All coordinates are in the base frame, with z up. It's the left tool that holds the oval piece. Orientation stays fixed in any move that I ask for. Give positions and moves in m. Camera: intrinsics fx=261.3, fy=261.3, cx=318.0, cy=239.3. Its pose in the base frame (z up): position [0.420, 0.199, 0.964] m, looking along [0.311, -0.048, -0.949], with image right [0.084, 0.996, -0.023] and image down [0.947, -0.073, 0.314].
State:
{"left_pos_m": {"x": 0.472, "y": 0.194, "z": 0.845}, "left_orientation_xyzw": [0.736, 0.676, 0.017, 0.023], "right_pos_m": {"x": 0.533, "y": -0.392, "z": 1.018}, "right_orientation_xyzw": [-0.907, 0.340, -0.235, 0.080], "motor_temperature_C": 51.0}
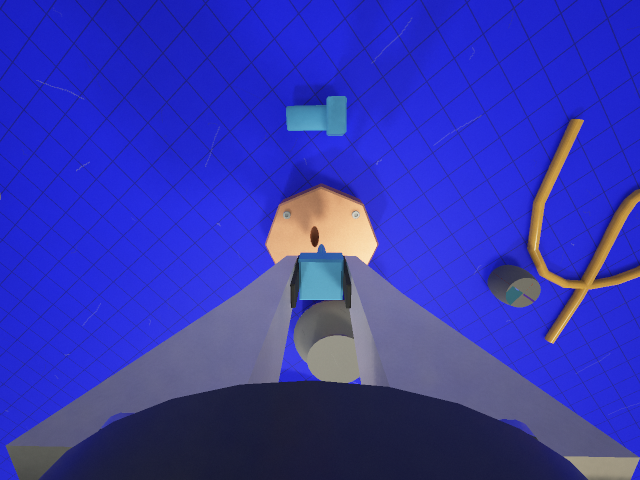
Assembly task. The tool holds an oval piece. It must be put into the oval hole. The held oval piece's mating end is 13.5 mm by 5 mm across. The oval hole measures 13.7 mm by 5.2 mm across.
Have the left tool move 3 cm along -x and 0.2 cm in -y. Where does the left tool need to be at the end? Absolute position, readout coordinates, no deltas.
{"x": 0.442, "y": 0.192, "z": 0.845}

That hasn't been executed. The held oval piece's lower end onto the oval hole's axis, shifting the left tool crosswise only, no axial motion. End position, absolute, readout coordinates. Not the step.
{"x": 0.468, "y": 0.190, "z": 0.845}
